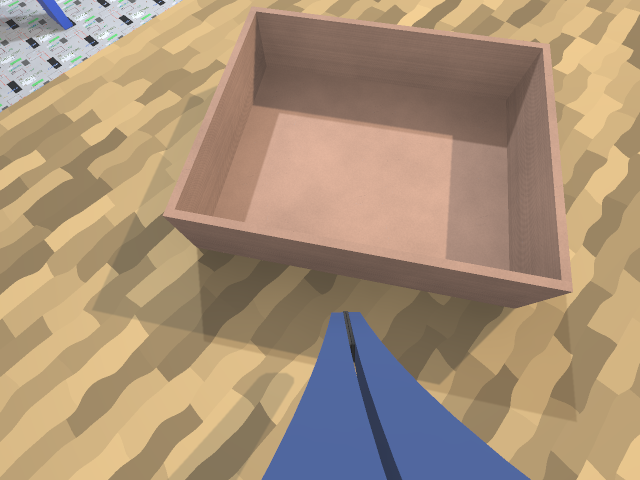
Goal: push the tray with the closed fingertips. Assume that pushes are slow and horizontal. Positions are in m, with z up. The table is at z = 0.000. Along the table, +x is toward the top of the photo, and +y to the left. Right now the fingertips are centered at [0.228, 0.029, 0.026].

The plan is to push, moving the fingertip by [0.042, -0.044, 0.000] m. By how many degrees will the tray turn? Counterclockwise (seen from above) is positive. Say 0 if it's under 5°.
14

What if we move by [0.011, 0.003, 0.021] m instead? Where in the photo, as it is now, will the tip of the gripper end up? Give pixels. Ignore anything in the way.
[341, 281]

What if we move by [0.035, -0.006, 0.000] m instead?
[356, 242]
